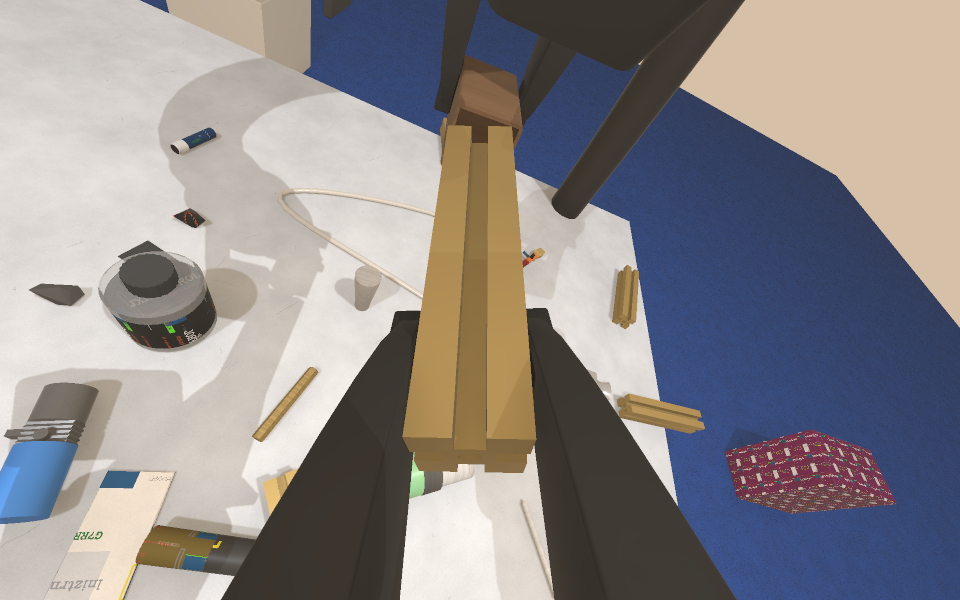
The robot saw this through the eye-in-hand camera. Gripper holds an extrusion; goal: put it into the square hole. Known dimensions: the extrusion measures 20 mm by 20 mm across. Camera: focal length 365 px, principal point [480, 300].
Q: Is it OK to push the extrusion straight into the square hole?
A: Not yet. Turn the extrusion 19° clockwise, as seen from its tail end. Then push it straight in.
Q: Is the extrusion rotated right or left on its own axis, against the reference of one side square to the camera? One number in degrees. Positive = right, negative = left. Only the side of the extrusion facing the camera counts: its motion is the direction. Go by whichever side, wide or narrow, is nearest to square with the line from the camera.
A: -1
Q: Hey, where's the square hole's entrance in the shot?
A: [480, 147]
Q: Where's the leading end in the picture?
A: [479, 155]
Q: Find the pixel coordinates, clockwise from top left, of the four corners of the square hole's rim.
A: [460, 107], [519, 129], [496, 180], [443, 163]
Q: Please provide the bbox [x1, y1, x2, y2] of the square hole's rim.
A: [443, 107, 519, 180]
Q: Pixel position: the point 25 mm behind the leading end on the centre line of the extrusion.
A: [478, 201]
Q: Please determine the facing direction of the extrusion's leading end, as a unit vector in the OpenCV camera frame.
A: [0.02, -0.78, 0.62]
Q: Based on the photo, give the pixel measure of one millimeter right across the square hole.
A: 2.9
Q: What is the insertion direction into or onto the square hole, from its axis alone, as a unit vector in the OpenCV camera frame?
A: [0.02, -0.78, 0.62]
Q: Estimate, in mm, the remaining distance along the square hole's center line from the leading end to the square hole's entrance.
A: 5.6 mm
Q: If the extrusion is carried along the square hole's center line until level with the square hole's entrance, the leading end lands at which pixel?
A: [480, 147]
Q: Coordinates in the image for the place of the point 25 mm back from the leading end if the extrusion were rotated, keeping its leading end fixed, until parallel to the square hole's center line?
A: [478, 201]
